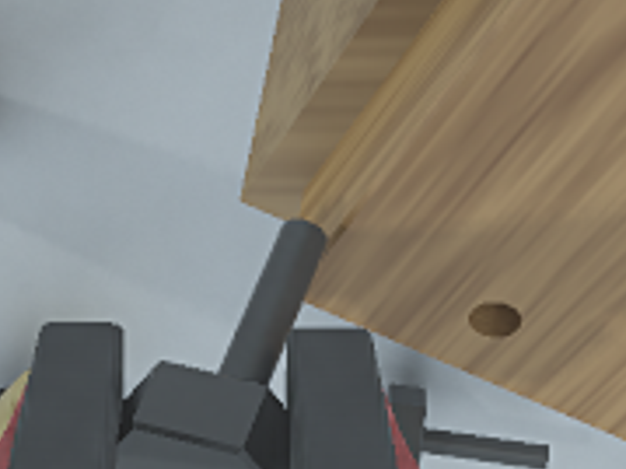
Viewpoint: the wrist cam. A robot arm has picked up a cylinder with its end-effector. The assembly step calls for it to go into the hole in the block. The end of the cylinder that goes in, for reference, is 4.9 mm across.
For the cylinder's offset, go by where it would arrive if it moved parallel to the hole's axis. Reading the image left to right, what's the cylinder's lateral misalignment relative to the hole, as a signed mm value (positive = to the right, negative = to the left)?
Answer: -20 mm
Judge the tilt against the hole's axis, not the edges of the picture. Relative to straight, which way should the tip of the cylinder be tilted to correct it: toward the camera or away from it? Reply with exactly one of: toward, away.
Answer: away
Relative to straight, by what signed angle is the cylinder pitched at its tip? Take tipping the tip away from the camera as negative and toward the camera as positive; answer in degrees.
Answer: +4°
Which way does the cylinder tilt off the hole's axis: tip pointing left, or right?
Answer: right
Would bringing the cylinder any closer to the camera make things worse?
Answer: Yes
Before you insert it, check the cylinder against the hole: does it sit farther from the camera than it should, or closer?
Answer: Closer
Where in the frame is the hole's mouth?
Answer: (495, 320)
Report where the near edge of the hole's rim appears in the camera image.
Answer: (498, 302)
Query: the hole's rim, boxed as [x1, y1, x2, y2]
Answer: [468, 302, 521, 337]
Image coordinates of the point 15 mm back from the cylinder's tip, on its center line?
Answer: (255, 351)
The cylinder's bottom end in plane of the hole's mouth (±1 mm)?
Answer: yes
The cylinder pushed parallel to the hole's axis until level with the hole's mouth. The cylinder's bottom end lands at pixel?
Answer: (304, 231)
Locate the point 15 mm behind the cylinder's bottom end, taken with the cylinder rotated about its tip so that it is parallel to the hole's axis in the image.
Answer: (285, 349)
